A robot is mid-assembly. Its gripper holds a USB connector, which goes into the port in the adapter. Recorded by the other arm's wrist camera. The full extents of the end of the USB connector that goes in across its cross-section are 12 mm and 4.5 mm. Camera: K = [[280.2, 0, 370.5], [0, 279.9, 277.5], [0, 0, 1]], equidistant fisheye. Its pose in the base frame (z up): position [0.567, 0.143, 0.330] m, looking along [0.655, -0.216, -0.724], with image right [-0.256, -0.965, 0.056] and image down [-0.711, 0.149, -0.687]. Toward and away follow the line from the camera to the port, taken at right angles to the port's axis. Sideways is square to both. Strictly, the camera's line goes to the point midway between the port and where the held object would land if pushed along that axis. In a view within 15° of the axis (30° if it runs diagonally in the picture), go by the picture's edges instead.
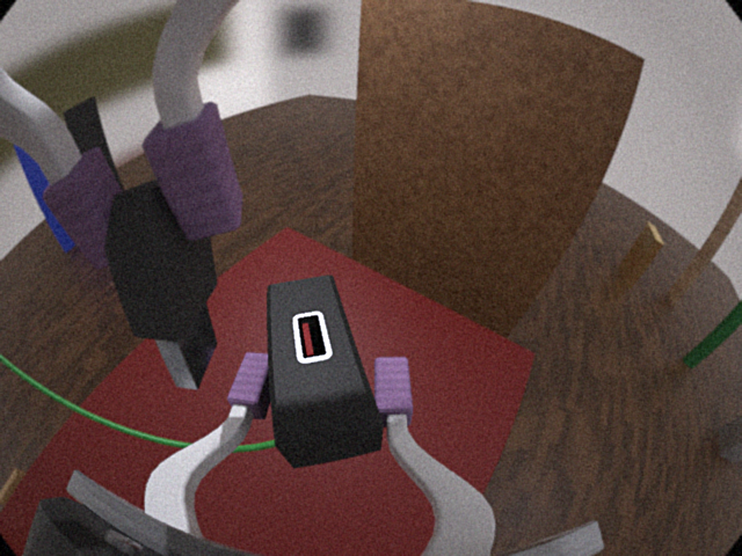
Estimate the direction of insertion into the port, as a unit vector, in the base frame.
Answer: [-0.19, 0.00, -0.98]

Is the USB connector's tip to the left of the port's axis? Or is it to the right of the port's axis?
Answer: Left

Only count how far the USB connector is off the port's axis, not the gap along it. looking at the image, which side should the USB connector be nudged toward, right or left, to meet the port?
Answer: right

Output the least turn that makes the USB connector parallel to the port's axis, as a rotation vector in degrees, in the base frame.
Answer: [-7, -6, 1]

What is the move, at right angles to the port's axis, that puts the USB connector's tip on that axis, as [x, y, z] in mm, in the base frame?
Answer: [10.7, -21.2, -2.1]

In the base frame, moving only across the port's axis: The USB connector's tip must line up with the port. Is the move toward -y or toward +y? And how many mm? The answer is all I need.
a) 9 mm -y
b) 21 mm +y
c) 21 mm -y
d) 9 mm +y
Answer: c

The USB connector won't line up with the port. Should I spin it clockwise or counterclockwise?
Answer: Spin it 9.9° counterclockwise.

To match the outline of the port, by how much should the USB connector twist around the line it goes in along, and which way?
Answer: Anticlockwise, 9.9°.

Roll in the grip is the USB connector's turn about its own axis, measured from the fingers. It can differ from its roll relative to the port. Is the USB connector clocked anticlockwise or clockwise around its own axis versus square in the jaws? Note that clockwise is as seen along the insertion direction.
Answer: Clockwise

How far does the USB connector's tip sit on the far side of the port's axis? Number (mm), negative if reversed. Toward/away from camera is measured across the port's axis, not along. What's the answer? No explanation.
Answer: -4

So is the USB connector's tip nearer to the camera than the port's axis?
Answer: Yes

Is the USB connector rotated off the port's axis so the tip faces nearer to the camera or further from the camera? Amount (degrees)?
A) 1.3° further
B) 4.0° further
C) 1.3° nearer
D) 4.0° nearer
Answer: D

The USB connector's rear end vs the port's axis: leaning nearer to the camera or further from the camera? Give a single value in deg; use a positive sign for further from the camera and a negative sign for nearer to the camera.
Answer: 4.0

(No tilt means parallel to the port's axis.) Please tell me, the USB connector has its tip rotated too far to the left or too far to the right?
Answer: Too far to the left.

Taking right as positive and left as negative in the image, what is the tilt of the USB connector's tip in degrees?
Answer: -8.4°

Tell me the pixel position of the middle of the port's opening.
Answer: (310, 335)

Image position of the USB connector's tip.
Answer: (198, 364)

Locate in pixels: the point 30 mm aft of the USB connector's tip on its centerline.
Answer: (155, 192)

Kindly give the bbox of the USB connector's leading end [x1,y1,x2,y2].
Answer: [176, 341, 218, 390]

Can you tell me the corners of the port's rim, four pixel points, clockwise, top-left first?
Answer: (296, 317), (318, 314), (327, 355), (302, 359)

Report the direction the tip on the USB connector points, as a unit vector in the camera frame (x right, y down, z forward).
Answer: [-0.09, 0.88, 0.47]

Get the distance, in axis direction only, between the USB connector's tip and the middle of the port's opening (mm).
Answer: 8 mm

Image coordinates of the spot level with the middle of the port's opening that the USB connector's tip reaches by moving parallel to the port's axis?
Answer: (214, 388)
